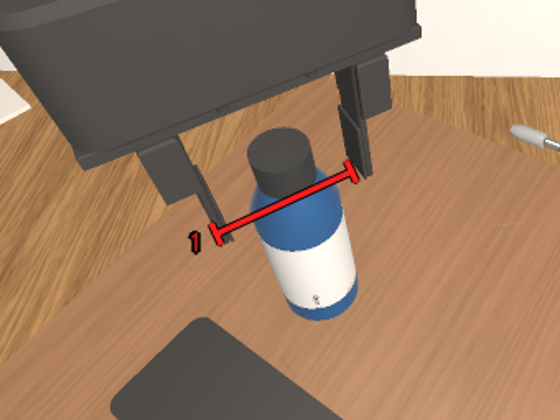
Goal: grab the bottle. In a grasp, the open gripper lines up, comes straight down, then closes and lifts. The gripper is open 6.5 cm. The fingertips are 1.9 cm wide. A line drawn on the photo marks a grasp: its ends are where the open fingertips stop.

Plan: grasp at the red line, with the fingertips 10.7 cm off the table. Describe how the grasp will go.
A finger catches its edge, and pushes it aside.
